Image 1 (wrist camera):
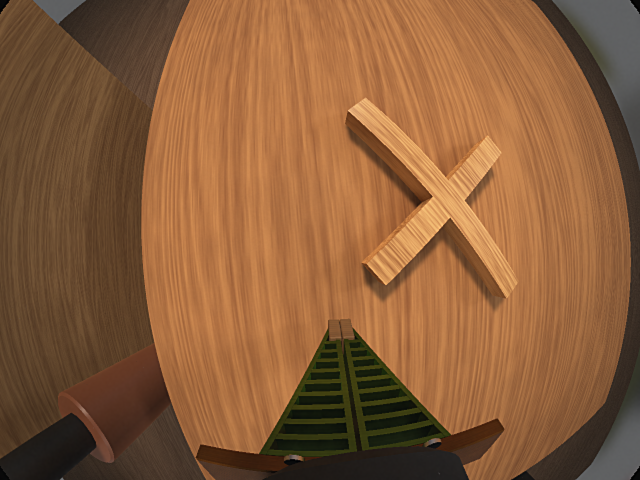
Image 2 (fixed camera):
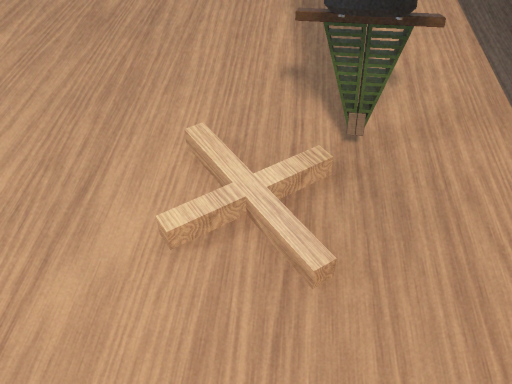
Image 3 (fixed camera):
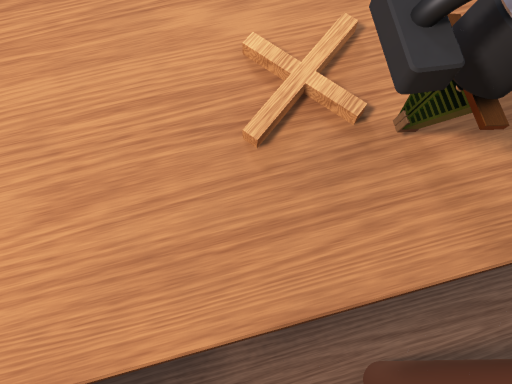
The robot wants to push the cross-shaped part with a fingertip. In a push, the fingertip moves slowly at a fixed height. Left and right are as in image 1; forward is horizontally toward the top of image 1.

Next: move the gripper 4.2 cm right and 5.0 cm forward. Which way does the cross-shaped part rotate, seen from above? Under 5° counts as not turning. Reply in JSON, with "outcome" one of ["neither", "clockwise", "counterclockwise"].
{"outcome": "neither"}

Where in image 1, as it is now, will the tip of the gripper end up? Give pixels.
[416, 240]

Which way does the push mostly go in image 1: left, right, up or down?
up

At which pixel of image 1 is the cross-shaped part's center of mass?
[442, 201]

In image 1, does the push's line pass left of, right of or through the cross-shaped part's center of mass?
Through it
